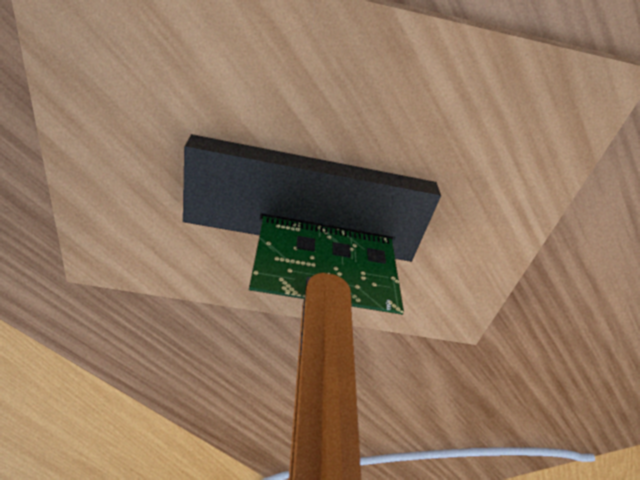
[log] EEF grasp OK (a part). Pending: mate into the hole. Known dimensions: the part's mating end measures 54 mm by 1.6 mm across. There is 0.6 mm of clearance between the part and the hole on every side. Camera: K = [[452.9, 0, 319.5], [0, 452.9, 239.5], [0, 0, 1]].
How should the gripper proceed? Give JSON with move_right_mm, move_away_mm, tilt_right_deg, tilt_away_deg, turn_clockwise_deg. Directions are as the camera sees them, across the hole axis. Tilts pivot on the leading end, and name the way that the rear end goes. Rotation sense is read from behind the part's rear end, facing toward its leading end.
{"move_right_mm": 0.0, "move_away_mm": 0.0, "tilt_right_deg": 0, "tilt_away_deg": 0, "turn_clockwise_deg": 0}
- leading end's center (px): [328, 229]
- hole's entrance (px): [328, 228]
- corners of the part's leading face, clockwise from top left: [265, 216], [390, 238], [389, 241], [264, 219]
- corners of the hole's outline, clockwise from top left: [262, 214], [393, 237], [391, 242], [261, 219]
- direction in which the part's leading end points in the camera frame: [0.02, -0.62, 0.78]
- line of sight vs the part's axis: 37 degrees
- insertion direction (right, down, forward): [0.02, -0.62, 0.78]
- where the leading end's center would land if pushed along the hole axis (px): [328, 228]
